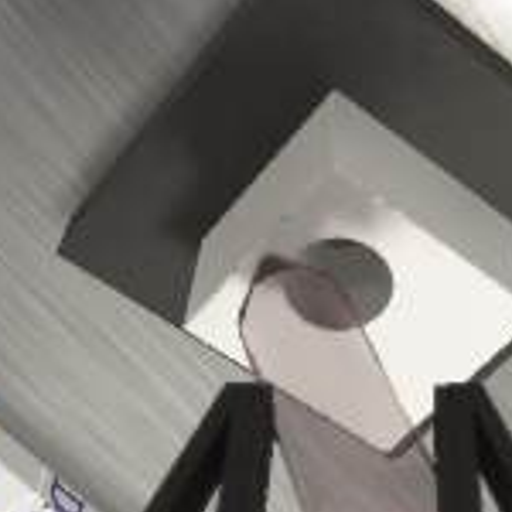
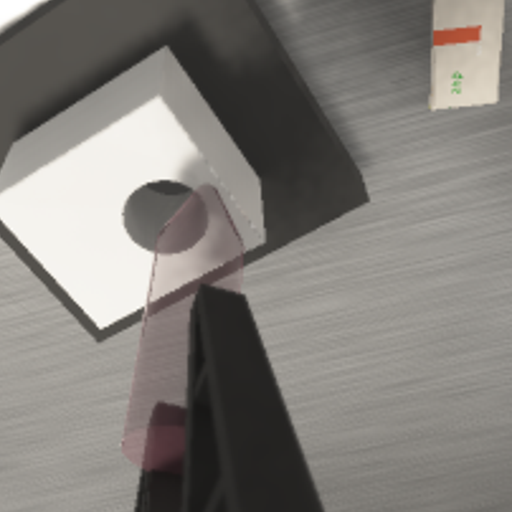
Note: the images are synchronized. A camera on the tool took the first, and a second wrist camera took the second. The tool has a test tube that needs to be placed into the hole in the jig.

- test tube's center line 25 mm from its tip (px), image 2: (195, 281)
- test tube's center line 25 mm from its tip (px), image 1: (307, 349)
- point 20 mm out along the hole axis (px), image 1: (336, 355)
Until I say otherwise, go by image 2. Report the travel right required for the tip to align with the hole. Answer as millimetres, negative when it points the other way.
-8.8
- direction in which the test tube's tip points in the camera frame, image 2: [0.08, -0.75, 0.65]
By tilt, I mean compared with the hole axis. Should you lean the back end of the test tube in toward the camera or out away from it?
toward
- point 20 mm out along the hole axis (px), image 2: (160, 268)
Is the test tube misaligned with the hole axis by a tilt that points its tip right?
yes
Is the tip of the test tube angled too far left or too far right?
Too far right
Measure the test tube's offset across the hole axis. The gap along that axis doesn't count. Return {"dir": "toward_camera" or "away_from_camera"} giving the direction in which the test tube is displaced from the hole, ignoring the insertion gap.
{"dir": "toward_camera"}
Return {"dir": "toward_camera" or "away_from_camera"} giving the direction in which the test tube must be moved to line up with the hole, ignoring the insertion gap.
{"dir": "away_from_camera"}
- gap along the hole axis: 3.0 mm
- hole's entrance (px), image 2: (165, 218)
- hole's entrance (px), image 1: (338, 285)
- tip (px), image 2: (207, 191)
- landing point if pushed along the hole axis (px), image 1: (272, 254)
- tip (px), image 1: (271, 264)
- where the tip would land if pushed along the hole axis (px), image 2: (207, 184)
